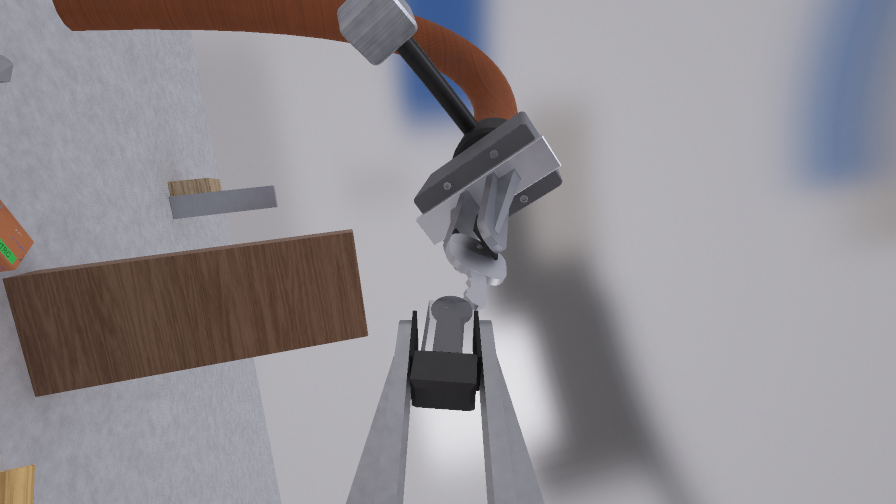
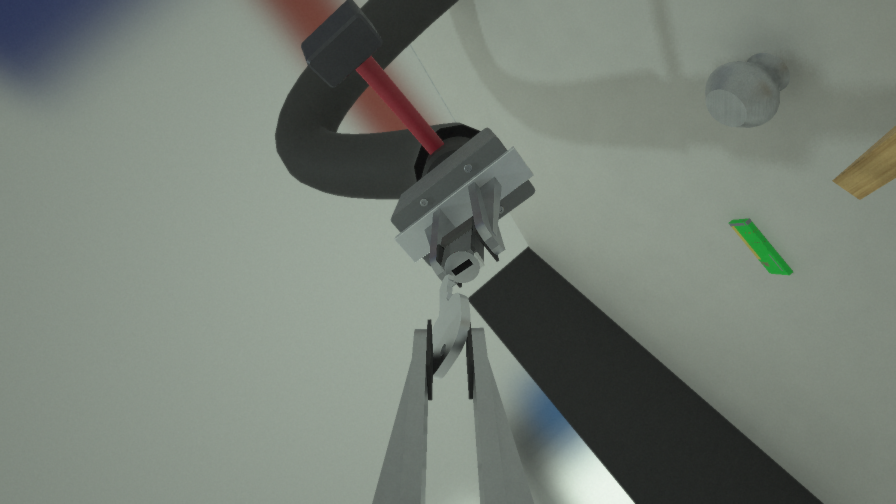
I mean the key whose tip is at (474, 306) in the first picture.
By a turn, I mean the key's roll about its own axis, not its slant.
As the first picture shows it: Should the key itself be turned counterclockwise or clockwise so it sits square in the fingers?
clockwise

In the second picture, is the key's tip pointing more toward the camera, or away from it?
away

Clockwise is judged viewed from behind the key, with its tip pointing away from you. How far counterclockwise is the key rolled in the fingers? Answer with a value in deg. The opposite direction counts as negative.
-27.4

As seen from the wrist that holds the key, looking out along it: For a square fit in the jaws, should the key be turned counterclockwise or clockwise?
counterclockwise

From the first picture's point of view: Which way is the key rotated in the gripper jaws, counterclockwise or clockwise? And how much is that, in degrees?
27.4° counterclockwise
